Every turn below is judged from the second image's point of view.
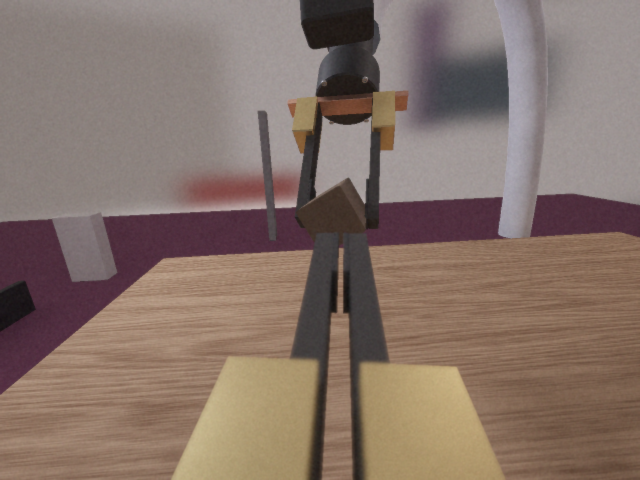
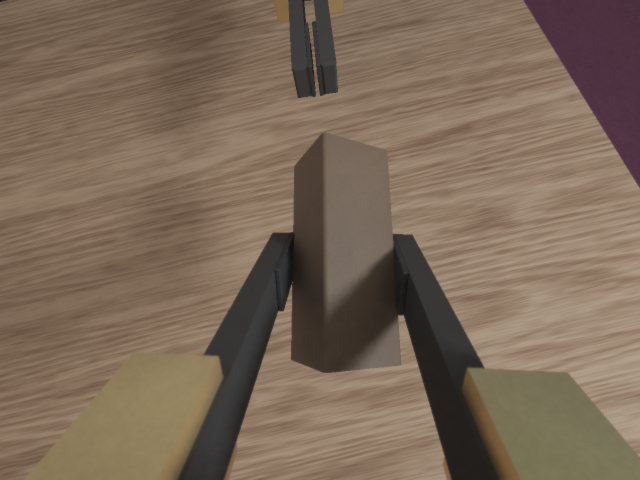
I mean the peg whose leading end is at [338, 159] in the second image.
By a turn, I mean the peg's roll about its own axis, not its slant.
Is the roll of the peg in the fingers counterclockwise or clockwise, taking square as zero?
Clockwise
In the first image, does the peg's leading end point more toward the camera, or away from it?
Toward
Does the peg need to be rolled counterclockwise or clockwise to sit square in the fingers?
Counterclockwise
